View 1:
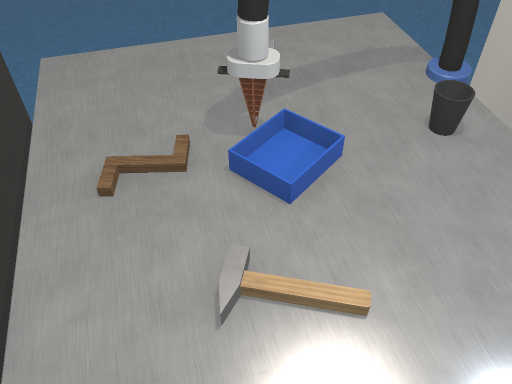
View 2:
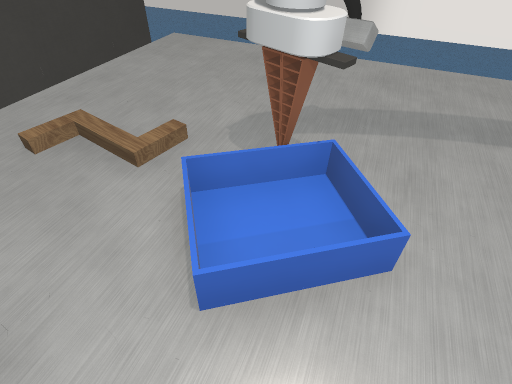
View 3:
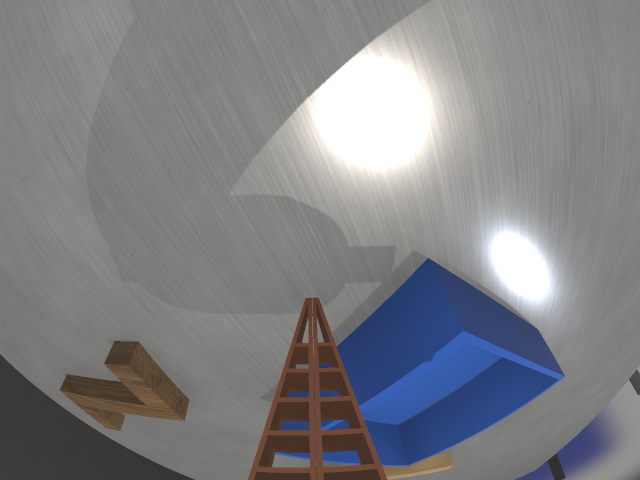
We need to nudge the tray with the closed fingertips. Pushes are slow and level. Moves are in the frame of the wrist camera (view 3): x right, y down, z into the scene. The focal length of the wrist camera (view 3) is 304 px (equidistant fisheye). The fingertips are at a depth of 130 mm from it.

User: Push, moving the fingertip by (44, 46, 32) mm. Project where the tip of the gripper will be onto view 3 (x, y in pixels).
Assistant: (389, 368)

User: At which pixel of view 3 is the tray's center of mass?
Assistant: (416, 390)

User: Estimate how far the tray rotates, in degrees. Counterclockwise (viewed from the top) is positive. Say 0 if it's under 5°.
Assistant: 0
